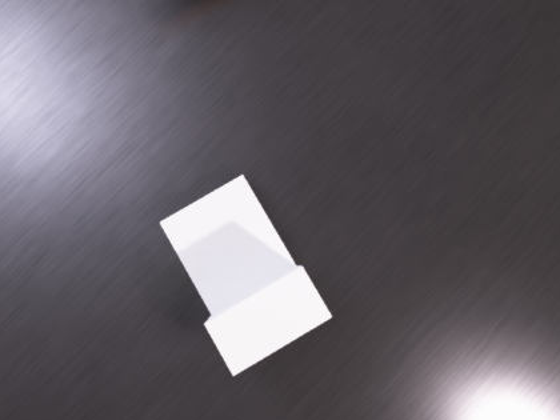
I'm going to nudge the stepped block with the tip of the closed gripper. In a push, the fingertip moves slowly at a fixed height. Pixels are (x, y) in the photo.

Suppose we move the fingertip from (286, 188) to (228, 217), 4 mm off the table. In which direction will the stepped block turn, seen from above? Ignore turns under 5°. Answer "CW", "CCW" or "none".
CCW
